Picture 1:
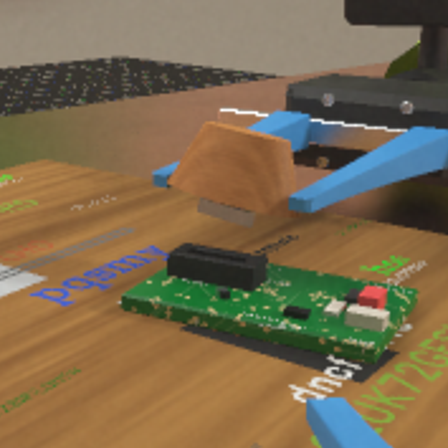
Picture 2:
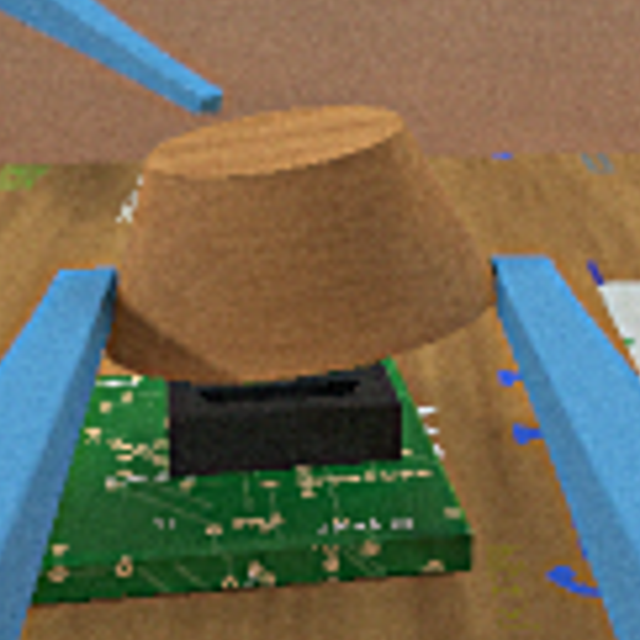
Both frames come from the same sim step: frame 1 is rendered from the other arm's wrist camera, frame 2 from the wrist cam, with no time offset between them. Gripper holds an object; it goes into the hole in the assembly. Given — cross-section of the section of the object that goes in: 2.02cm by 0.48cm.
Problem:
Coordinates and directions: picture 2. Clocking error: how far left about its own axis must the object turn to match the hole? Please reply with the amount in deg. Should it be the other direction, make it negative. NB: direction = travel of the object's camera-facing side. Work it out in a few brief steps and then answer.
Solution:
Across its leading end, its midline runs from (232, 378) to (388, 352)
Matched to the hole, that would run from (232, 379) to (387, 351)
So it's rolled about 2° left
So: -2
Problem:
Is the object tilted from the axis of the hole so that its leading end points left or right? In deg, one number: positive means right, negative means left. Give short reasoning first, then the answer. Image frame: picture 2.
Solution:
Leading end at (310, 365)
20 mm back along its center line: (286, 214)
If it were straight, that would be at (305, 203)
The difference has a component of 19.2 px left
At about 8.69 px/mm, that's 19.2 / 8.69 = 2.2 mm
Its back end leans asin(2.2 / 20) = 6° that way, so its leading end points right
So: 6
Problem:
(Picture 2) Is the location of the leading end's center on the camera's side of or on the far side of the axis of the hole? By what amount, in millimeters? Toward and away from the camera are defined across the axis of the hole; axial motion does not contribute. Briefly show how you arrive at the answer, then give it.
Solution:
Picture 2: leading end at (310, 365), hole at (280, 388)
Picture 1: leading end at (226, 219), hole at (217, 254)
Let g be the gap along the axis, d the offset away from picture 2's camera, and s the offset to the right in picture 2
s ≈ 3.8 mm
In picture 2 it looks 2.6 mm out along the axis: 0.92 g + 0.4 d = 2.6
In picture 1 it looks 11.6 mm out along the axis: 0.95 g - 0.27 d + 0.14 s = 11.6
Solving: g = 8.2 mm, d = -12.3 mm
So: Camera's side, 12.3 mm
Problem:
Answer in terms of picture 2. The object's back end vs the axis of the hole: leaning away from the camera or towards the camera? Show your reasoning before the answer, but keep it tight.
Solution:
If it were straight, the object would be seen about 68° from end-on
It's seen about 58° from end-on
Its back end leans 68 - 58 = 10° towards the camera, so its leading end points away from the camera
So: Towards
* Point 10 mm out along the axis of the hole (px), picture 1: (219, 224)
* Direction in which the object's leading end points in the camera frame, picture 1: [-0.19, 0.94, 0.27]
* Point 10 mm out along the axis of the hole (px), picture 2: (277, 314)
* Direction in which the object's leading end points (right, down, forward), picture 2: [0.14, 0.93, 0.34]
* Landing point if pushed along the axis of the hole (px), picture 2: (312, 428)
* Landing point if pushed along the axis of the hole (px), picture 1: (225, 242)
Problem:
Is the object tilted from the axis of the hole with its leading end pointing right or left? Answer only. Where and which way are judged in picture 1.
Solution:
Left
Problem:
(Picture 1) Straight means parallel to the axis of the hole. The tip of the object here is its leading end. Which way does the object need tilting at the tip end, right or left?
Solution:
Right
